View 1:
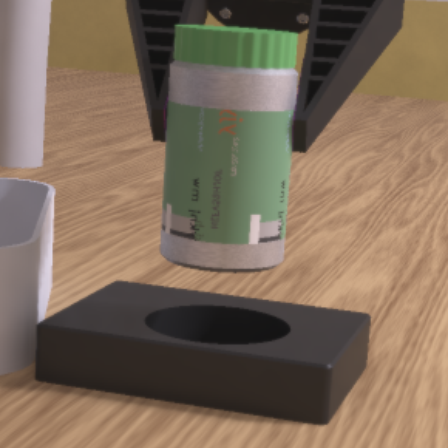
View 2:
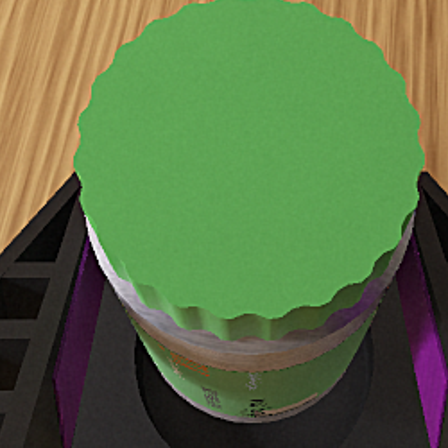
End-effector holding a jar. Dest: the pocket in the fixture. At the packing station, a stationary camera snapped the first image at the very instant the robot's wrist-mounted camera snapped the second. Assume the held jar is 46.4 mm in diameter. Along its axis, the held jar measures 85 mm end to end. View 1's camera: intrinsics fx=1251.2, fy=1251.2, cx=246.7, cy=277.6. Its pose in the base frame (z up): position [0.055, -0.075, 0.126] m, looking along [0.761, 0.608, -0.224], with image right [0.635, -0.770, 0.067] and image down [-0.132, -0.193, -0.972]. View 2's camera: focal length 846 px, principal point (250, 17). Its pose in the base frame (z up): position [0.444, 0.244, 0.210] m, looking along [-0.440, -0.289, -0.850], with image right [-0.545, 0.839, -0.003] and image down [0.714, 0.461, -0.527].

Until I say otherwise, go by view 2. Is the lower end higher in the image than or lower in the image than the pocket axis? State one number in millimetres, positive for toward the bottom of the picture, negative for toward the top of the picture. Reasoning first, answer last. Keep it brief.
Lower end at (252, 303), pocket at (254, 348)
Gap along the axis ≈ 26.1 mm
Pushed straight in, it lands at (252, 329)
Its miss has a component of 18.1 px toward the top of the picture
Scale that way ≈ 4.44 px/mm
Offset = 18.1 / 4.44 = 4.1 mm
So: -4.1

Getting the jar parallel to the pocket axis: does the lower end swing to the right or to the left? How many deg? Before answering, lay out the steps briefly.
Lower end at (252, 303)
50 mm back along its center line: (250, 228)
If it were straight, that would be at (252, 229)
The difference has a component of 1.1 px to the left
At about 6.19 px/mm, that's 1.1 / 6.19 = 0.2 mm
Its back end leans asin(0.2 / 50) = 0° that way
So: 0°
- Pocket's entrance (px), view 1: (217, 323)
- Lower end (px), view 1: (221, 259)
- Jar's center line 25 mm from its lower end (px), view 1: (225, 194)
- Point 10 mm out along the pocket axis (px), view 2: (254, 339)
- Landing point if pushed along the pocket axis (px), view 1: (217, 326)
